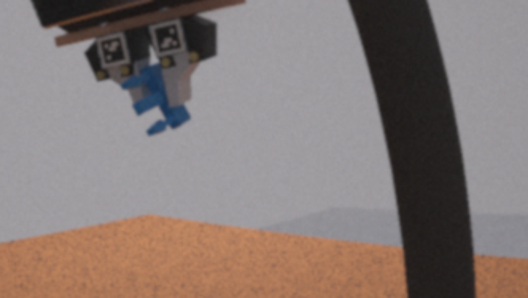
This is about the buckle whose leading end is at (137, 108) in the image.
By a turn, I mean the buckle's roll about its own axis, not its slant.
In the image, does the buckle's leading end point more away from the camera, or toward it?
toward
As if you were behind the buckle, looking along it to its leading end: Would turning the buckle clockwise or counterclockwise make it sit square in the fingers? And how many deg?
counterclockwise, 18°
